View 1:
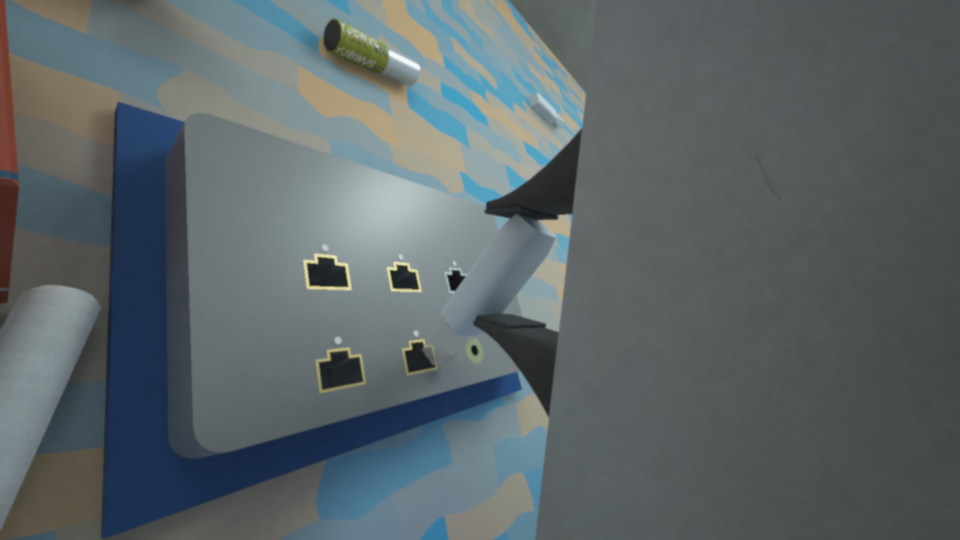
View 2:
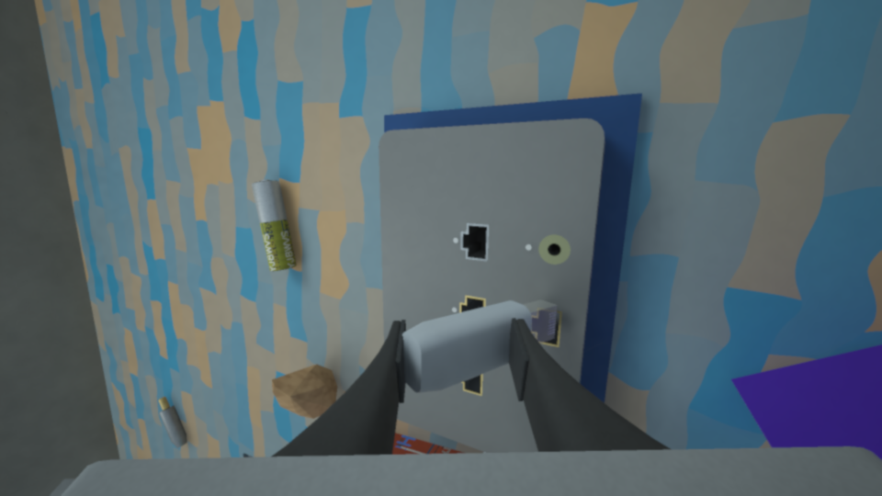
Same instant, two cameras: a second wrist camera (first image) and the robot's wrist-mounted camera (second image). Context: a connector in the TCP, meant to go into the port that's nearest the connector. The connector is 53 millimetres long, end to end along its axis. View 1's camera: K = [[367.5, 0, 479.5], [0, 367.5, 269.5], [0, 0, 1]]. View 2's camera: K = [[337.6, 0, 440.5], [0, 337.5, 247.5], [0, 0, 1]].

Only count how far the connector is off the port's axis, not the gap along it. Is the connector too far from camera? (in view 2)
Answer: No
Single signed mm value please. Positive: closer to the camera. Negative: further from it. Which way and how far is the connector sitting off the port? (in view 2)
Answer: 4.8
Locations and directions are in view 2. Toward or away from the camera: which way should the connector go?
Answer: Away from the camera
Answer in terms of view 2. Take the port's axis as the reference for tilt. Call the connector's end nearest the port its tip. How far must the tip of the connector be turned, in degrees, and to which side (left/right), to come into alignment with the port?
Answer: 28 degrees, left
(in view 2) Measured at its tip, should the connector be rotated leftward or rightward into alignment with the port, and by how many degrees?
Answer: Leftward, 28°
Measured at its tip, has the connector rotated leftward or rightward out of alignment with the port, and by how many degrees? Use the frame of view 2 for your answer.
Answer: Rightward, 28°
